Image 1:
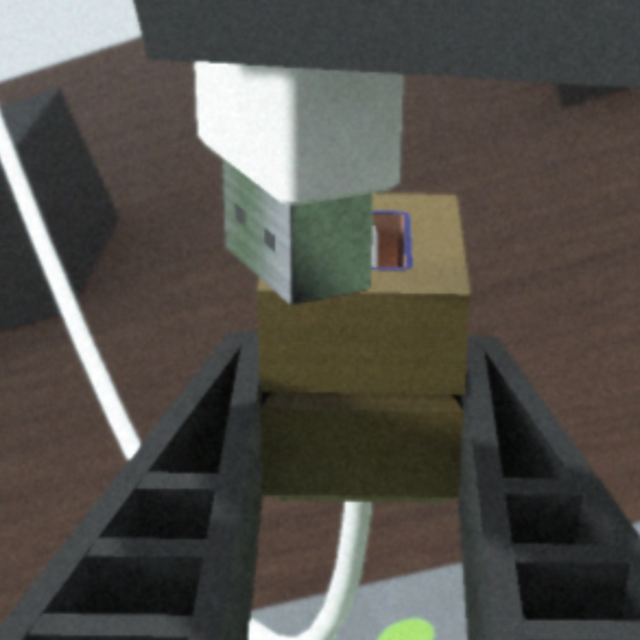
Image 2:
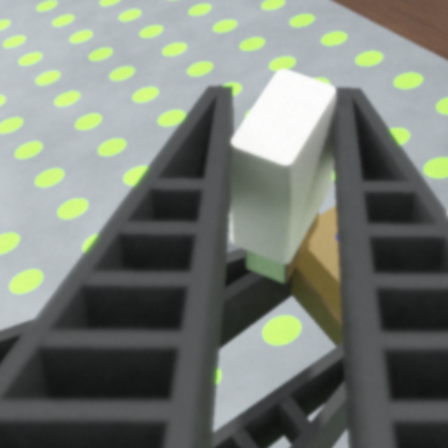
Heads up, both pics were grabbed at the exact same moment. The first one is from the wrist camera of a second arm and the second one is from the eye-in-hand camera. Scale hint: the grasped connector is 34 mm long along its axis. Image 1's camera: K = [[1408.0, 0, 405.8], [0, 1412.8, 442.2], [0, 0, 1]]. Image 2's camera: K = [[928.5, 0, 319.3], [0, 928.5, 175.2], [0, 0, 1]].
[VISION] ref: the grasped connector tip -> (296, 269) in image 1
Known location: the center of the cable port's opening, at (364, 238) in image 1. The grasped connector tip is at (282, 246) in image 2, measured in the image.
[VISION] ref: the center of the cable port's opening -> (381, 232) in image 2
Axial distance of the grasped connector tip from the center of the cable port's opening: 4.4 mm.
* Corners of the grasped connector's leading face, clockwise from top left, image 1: (224, 248), (302, 234), (372, 291), (290, 307)
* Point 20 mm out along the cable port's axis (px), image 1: (368, 36)
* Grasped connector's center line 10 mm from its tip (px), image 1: (295, 157)
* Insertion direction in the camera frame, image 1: [-0.03, 0.86, 0.51]
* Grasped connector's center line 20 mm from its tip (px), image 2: (283, 174)
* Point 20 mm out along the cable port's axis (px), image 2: (391, 163)
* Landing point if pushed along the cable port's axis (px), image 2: (282, 260)
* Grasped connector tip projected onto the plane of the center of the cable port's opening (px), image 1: (297, 315)

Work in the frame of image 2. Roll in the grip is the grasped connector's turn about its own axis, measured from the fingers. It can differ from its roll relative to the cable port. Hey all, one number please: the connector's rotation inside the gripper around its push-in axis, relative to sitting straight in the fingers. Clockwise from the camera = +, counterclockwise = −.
25°

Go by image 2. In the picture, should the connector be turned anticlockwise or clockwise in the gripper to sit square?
anticlockwise

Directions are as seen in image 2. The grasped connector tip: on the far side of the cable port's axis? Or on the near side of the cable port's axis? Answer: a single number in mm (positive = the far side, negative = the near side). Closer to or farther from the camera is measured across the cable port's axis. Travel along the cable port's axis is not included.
-7.8

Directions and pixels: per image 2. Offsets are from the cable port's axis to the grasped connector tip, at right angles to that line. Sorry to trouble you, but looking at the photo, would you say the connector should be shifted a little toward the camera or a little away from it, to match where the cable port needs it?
away

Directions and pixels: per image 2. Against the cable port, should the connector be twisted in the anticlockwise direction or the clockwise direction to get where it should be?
clockwise

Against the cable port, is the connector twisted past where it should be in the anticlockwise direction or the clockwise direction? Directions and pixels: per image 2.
anticlockwise

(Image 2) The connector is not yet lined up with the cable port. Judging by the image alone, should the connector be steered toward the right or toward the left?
Toward the right

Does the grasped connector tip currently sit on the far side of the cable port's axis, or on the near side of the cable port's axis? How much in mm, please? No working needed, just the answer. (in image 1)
17.9 mm to the near side

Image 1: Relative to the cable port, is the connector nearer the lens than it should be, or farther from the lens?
Nearer
